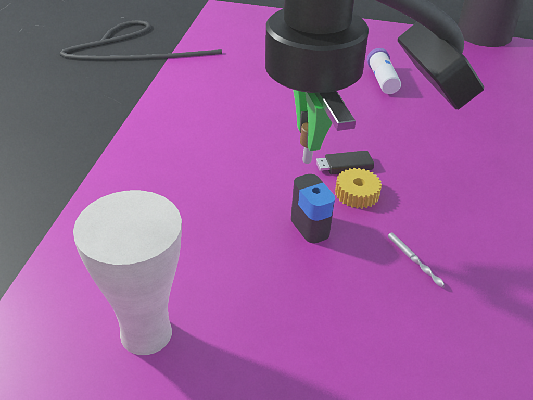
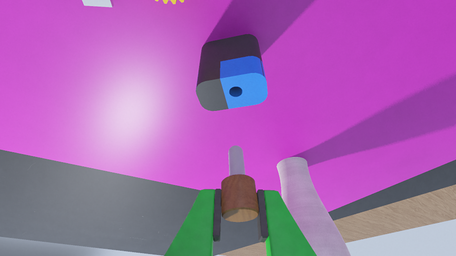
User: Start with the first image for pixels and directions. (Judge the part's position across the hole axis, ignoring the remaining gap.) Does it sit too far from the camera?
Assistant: No.
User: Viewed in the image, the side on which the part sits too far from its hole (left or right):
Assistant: Left
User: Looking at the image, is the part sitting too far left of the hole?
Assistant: Yes
